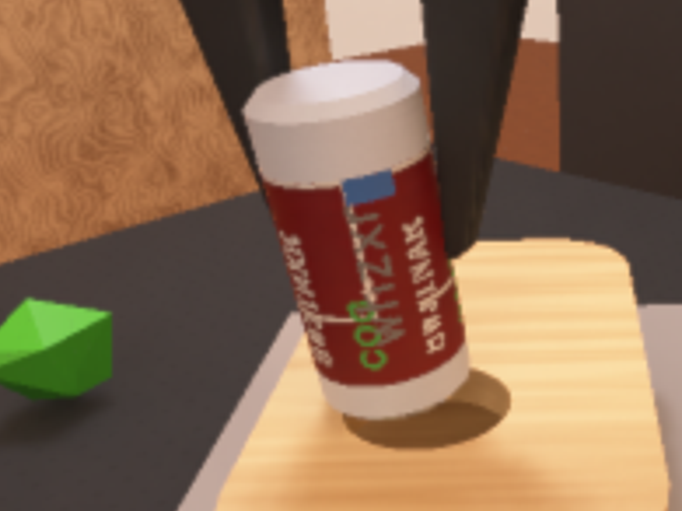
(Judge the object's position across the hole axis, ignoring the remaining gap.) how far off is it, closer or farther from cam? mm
farther, 4.5 mm
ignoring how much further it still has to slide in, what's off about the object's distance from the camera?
it's too far
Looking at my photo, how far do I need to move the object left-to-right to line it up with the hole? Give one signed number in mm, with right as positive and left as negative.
+4.4 mm
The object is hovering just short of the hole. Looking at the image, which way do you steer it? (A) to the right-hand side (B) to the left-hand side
A
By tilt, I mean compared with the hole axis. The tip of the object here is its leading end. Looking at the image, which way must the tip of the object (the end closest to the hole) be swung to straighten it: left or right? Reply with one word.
left
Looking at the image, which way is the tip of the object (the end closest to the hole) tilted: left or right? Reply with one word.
right
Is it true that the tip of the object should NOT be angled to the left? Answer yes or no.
no
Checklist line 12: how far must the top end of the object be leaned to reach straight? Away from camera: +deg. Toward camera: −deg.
2.9°
